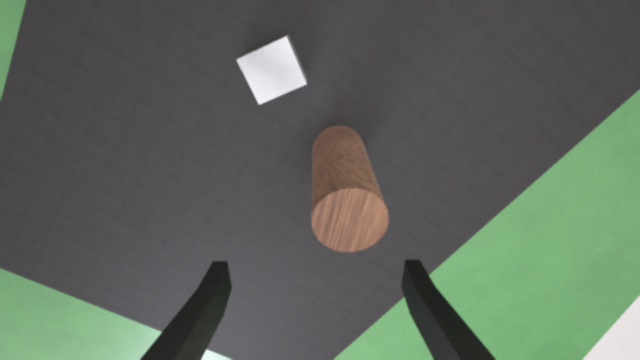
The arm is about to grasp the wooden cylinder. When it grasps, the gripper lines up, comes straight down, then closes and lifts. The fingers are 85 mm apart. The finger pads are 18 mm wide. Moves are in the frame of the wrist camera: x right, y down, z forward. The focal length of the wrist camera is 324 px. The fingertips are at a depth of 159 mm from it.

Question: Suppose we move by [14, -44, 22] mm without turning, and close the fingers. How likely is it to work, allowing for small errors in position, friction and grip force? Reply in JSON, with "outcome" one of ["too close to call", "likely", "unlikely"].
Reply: {"outcome": "likely"}
